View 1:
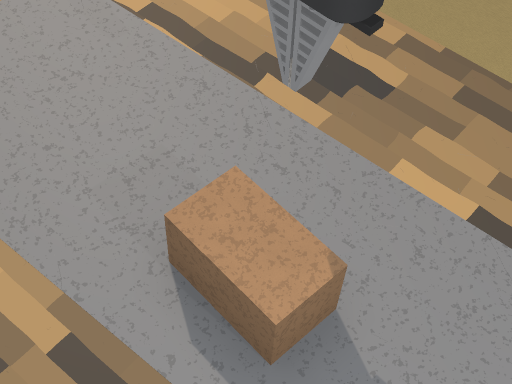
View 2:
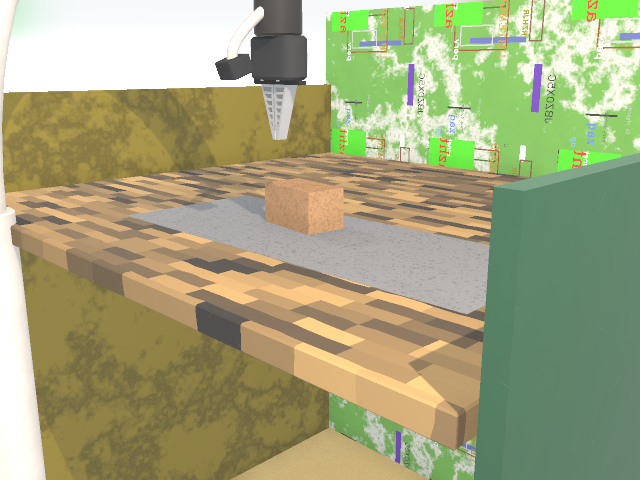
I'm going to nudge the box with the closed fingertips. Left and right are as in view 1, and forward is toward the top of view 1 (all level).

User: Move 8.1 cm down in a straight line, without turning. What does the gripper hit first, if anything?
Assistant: Nothing
